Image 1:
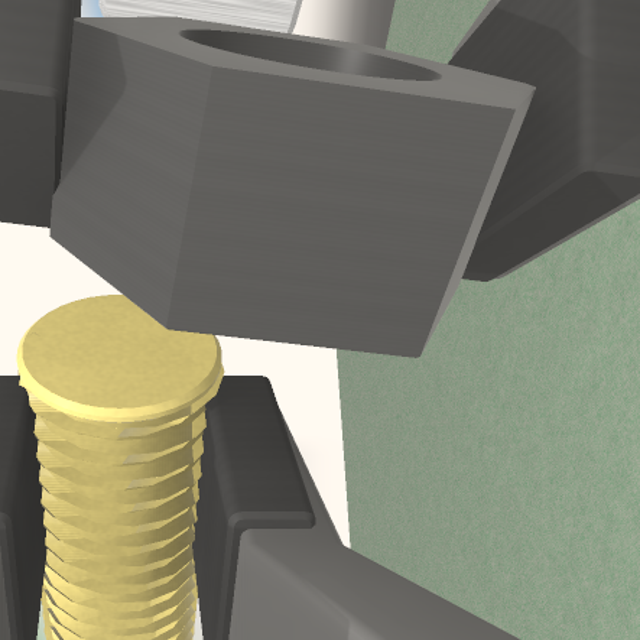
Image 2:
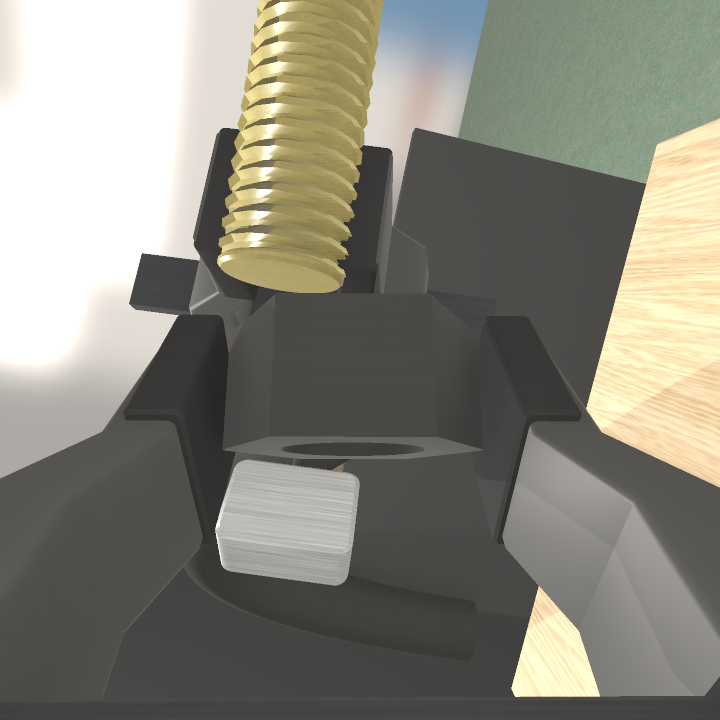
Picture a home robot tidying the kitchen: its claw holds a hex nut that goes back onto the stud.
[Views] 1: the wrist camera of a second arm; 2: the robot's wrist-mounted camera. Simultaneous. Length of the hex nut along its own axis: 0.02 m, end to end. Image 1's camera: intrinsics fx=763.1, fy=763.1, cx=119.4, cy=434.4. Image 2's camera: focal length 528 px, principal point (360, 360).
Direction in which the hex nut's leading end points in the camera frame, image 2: [0.00, -0.97, 0.26]
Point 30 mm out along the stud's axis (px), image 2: (256, 441)
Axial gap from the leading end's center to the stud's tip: 9.0 mm
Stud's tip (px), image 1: (119, 346)

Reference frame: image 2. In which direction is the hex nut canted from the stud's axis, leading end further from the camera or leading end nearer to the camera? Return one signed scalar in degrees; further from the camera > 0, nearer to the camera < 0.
+9
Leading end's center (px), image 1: (257, 264)
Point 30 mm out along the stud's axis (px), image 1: (119, 58)
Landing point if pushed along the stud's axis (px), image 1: (248, 334)
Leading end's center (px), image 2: (353, 333)
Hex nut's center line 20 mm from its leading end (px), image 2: (353, 447)
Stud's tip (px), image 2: (280, 277)
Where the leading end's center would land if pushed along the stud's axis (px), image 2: (360, 284)

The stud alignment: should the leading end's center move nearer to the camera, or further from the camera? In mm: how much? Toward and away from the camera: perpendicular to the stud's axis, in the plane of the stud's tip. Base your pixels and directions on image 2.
Further, 3.9 mm

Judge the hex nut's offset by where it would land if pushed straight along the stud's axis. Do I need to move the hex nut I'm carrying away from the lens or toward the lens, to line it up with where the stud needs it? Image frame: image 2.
I need to move it away from the lens.
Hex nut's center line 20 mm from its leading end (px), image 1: (306, 57)

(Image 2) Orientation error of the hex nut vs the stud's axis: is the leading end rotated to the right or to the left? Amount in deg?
Left, 6°

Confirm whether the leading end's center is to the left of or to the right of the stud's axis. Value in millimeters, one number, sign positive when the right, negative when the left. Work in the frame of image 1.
+14.4

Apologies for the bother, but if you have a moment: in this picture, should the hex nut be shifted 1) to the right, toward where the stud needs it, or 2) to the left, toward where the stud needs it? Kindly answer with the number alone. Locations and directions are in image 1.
2
